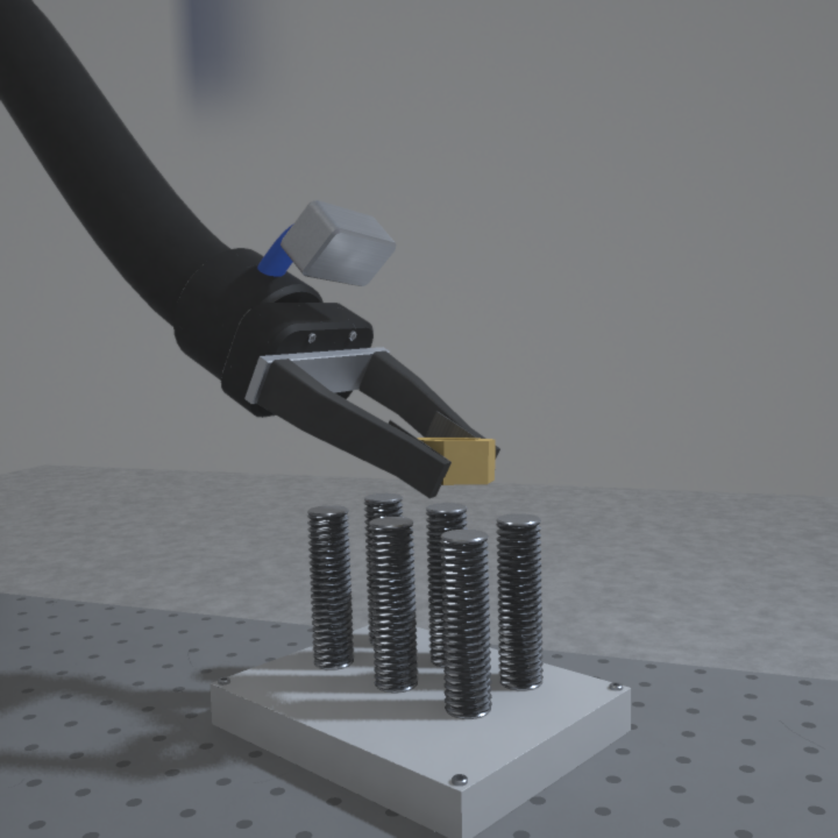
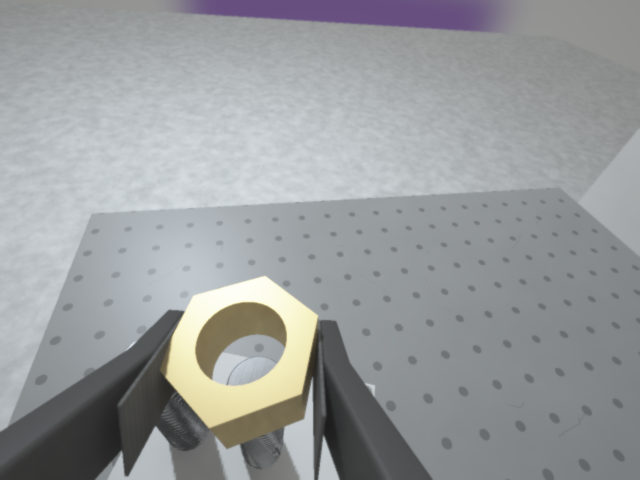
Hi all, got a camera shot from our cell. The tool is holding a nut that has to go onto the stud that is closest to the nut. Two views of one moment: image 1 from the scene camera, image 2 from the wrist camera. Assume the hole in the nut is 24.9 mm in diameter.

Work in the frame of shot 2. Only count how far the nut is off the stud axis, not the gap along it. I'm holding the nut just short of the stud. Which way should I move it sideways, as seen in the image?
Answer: Right.
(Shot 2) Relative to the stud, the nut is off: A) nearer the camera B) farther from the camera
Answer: A
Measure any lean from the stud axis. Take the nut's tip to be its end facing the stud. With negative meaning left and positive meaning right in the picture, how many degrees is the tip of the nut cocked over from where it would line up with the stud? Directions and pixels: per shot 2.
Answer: 6°
